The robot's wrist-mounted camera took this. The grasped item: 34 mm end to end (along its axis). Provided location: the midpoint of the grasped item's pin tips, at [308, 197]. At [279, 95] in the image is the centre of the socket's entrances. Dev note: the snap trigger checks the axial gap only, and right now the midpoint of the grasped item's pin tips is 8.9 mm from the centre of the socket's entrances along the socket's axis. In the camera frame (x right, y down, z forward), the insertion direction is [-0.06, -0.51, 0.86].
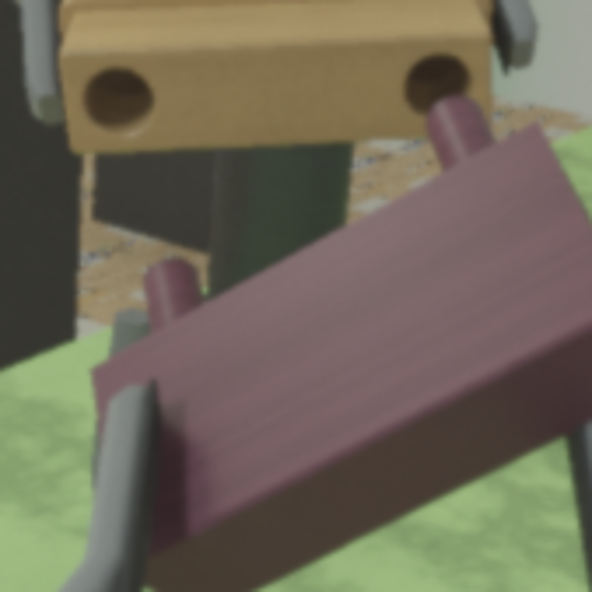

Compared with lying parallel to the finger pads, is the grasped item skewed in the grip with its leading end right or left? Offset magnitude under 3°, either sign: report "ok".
Left
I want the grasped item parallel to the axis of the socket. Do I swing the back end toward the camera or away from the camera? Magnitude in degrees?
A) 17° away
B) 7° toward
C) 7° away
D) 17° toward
D
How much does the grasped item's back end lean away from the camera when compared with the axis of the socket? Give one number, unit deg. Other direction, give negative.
17
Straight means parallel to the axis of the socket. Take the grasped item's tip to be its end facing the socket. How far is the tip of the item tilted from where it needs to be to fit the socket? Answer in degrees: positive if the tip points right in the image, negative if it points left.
-9°
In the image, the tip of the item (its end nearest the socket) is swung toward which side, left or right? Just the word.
left
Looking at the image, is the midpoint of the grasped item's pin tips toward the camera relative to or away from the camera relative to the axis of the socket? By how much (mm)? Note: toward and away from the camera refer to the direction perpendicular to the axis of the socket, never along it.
Away, 6.8 mm
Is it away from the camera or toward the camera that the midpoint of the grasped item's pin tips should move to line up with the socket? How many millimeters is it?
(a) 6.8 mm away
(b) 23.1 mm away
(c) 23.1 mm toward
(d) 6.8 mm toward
d
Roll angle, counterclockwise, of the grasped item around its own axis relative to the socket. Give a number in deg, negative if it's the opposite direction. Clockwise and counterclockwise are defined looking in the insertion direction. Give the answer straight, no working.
28
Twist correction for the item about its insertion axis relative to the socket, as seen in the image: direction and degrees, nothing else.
clockwise 28°
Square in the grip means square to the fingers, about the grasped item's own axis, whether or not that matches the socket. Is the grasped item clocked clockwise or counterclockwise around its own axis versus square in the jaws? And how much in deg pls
Counterclockwise, 27°
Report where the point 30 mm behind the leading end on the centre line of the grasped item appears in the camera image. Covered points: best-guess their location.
[383, 441]
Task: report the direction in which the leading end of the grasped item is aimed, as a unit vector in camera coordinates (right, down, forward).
[-0.23, -0.72, 0.65]
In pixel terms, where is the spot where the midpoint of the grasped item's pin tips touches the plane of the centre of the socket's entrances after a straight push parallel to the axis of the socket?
[305, 161]
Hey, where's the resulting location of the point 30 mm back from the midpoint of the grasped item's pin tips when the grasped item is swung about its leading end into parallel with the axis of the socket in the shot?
[318, 357]
